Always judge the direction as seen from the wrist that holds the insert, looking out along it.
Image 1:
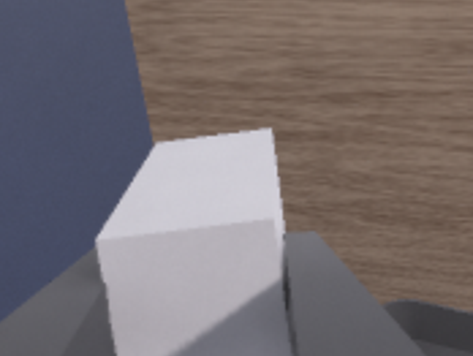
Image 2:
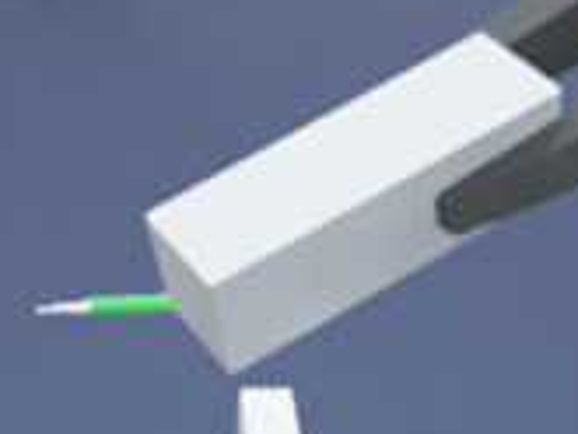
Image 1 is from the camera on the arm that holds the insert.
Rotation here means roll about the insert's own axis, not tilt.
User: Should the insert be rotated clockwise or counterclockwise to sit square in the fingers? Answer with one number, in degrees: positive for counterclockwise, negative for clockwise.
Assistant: -4
